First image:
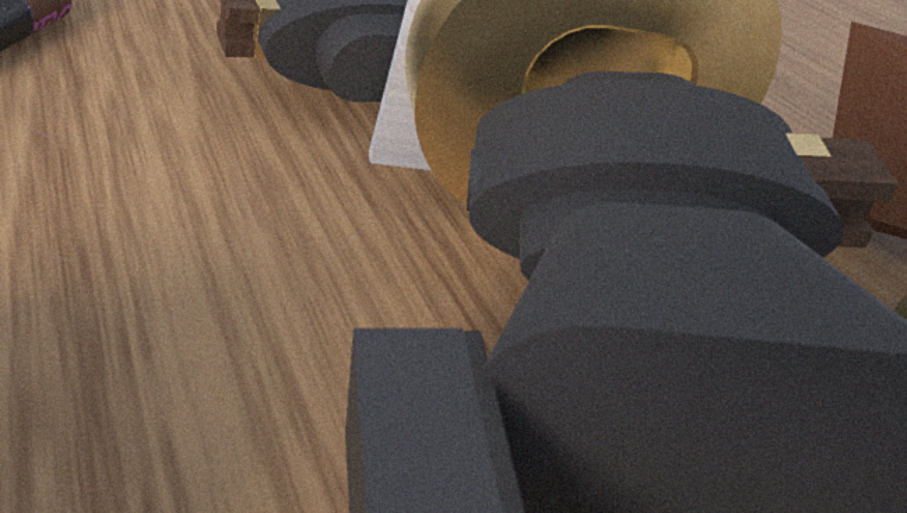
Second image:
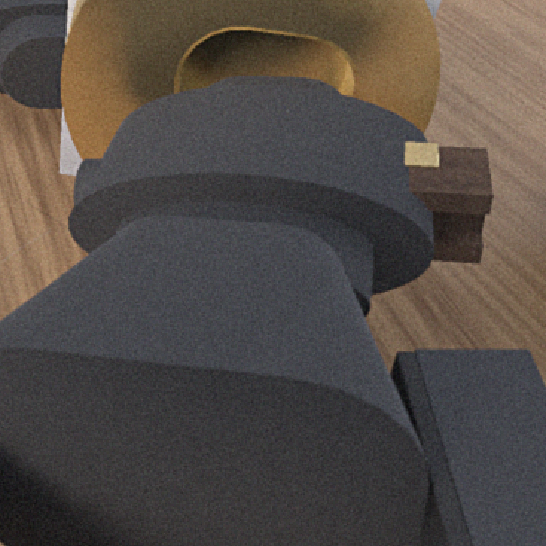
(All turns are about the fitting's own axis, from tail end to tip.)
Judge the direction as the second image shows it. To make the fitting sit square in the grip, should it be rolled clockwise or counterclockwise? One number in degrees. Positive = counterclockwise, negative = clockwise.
-5

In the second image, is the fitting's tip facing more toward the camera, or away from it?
away

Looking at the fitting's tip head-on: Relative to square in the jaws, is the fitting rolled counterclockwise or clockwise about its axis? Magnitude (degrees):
clockwise, 5°

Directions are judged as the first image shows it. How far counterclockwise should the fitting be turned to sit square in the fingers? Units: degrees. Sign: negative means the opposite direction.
-5
